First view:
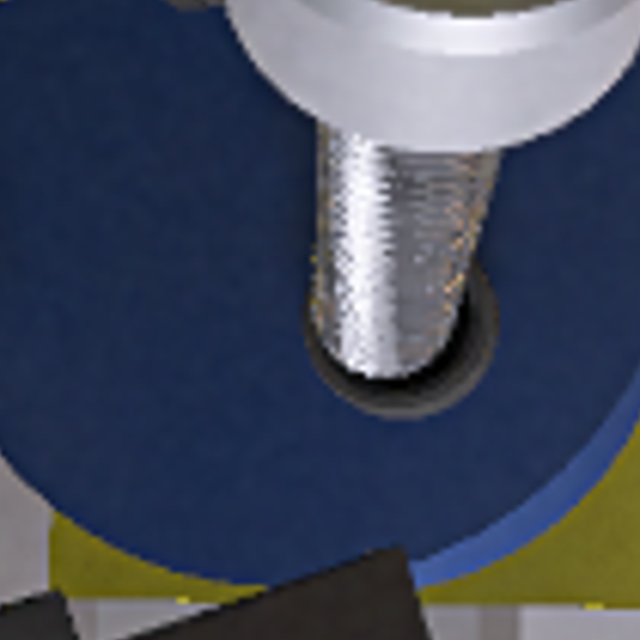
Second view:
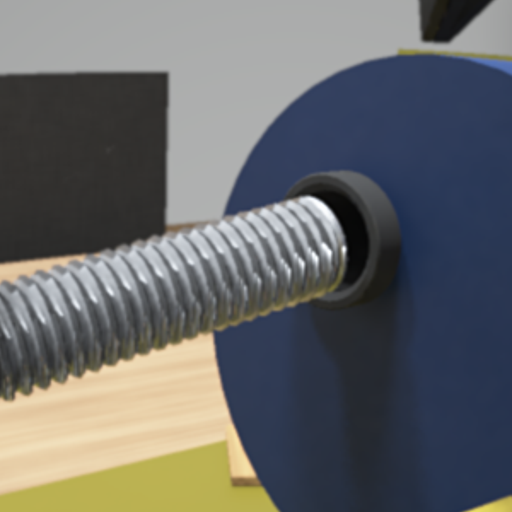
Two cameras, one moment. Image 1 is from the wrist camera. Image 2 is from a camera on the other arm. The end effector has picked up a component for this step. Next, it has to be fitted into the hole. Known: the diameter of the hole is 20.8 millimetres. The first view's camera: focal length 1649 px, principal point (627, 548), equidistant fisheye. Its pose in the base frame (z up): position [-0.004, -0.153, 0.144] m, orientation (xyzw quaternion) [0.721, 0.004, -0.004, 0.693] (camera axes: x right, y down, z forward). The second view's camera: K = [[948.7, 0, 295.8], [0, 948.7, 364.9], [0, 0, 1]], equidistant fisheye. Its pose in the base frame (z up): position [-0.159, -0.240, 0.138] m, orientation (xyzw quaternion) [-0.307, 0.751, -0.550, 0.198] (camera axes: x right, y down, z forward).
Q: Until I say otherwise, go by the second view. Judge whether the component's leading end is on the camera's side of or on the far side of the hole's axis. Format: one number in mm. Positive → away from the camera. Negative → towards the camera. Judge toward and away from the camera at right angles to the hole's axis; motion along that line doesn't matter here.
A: -1.3
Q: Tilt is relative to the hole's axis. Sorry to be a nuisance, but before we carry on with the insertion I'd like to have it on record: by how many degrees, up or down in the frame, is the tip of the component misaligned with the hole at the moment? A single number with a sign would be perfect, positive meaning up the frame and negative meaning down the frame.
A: +6°
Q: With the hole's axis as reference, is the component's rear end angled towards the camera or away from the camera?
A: away
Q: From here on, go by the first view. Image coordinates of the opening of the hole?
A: (397, 315)
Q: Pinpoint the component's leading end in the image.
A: (384, 311)
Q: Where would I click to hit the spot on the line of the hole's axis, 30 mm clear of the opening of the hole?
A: (363, 271)
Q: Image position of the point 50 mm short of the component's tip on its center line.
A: (406, 163)
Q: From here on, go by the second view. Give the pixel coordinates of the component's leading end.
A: (317, 244)
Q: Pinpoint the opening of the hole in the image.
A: (324, 242)
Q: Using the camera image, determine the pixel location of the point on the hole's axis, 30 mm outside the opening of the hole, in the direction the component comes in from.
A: (212, 261)
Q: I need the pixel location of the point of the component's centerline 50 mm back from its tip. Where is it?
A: (85, 315)
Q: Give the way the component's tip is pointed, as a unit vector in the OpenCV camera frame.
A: [0.80, -0.30, 0.51]
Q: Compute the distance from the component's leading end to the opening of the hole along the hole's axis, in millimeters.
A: 3.5 mm
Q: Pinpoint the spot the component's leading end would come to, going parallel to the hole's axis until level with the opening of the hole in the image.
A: (329, 242)
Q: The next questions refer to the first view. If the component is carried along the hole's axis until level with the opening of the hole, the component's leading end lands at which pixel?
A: (388, 316)
